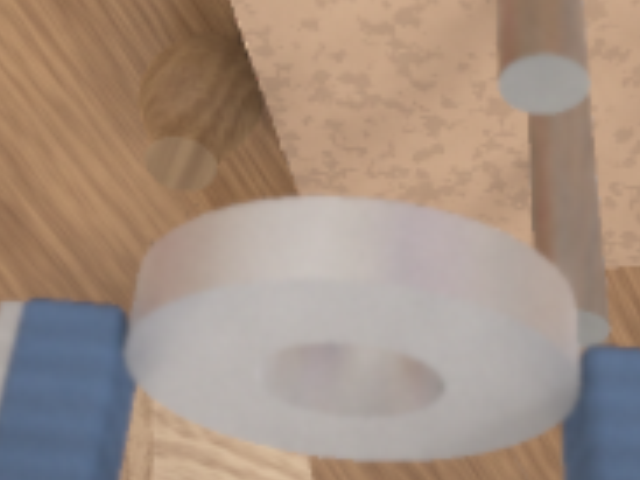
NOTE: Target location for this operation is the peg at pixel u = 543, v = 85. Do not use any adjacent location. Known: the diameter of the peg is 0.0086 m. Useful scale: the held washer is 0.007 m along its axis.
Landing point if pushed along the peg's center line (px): x=371, y=86
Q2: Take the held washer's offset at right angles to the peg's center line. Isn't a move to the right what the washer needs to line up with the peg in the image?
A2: Yes
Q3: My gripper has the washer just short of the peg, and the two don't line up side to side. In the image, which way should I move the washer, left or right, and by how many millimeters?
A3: Right, 16.3 mm
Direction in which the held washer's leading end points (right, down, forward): [0.08, -0.77, 0.63]
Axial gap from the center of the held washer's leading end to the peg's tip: 23.6 mm
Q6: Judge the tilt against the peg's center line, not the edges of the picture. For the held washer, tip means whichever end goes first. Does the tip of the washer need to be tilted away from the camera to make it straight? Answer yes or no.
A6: yes
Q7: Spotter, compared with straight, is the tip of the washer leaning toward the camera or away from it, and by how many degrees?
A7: Toward the camera, 6°
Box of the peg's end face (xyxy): [498, 54, 590, 114]
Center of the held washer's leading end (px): x=354, y=303
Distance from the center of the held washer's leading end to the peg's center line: 16.4 mm
